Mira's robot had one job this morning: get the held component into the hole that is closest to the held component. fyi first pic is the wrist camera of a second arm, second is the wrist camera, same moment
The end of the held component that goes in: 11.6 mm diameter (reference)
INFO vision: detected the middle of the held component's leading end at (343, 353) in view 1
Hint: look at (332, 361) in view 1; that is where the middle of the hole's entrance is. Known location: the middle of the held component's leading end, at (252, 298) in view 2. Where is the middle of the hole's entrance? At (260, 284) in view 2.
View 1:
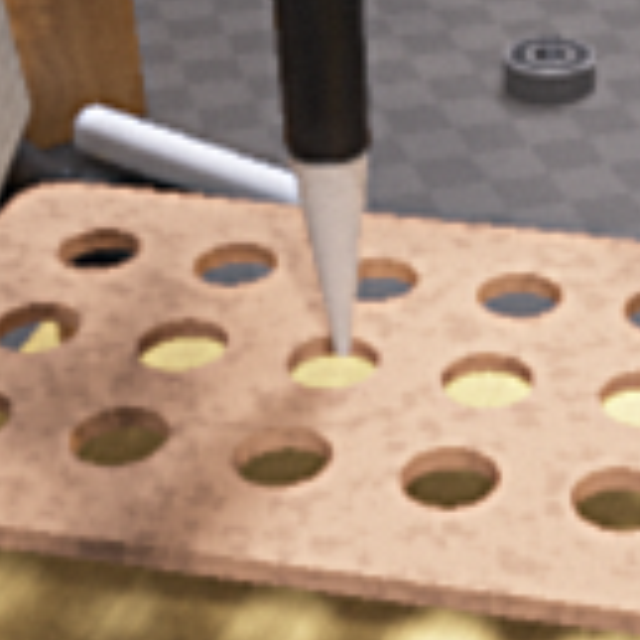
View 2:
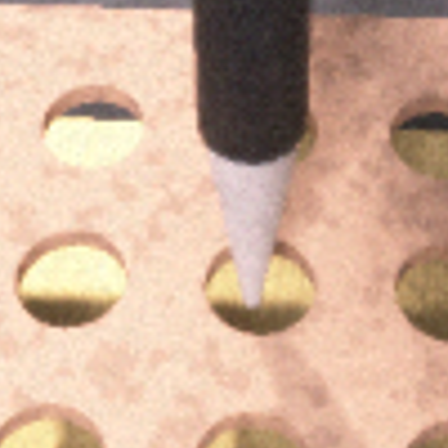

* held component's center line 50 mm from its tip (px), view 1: (322, 58)
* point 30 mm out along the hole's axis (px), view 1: (320, 190)
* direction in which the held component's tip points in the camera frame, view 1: [-0.01, 0.84, 0.54]
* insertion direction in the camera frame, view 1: [-0.01, 0.85, 0.53]
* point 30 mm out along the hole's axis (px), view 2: (261, 143)
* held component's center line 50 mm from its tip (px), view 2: (252, 41)
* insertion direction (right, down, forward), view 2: [0.00, 0.74, 0.68]
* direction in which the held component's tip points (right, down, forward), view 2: [0.00, 0.74, 0.67]
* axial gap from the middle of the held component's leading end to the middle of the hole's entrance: 0.2 mm
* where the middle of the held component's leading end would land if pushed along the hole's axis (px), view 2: (252, 299)
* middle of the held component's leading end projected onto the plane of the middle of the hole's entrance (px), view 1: (343, 354)
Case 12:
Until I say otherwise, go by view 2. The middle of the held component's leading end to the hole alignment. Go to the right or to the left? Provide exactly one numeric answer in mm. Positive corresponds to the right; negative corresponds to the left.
1.1
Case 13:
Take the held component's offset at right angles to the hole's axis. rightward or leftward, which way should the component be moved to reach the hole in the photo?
rightward
